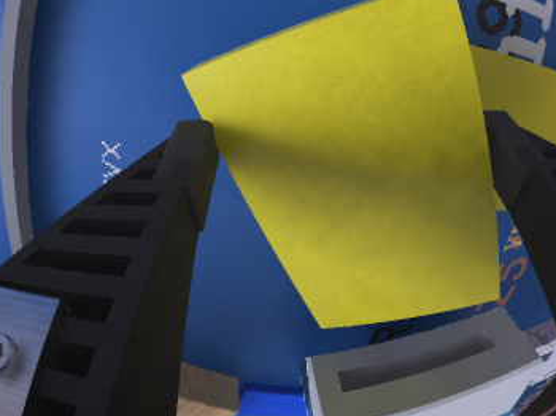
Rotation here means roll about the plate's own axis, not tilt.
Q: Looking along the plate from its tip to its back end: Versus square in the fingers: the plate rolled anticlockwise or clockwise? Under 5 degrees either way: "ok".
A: Anticlockwise
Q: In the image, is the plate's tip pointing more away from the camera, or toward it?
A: Away
